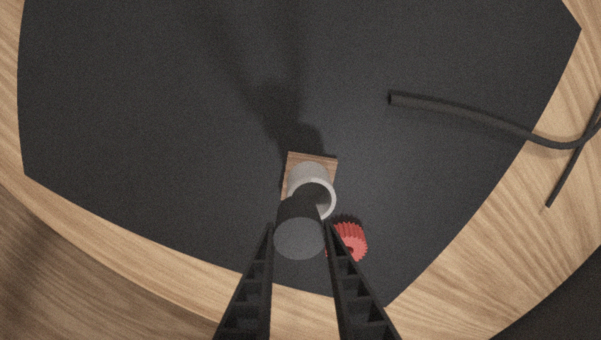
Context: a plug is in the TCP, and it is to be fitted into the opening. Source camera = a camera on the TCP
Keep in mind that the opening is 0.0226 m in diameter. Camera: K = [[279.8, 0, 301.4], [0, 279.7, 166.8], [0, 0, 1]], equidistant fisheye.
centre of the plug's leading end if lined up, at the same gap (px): (313, 211)

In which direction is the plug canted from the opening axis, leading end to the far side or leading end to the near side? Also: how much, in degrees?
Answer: near side, 1 deg

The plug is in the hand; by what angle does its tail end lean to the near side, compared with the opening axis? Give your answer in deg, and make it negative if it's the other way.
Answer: -1

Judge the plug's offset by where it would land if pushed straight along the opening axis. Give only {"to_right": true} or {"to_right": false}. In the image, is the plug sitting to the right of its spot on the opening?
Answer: {"to_right": false}

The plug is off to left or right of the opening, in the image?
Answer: Left
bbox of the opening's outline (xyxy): [291, 182, 331, 218]
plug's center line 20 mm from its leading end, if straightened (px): (298, 234)
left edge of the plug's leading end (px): (277, 214)
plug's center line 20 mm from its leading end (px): (299, 234)
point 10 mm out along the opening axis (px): (312, 209)
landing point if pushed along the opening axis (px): (297, 201)
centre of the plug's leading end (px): (297, 212)
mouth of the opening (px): (311, 200)
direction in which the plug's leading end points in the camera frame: [-0.06, -0.36, 0.93]
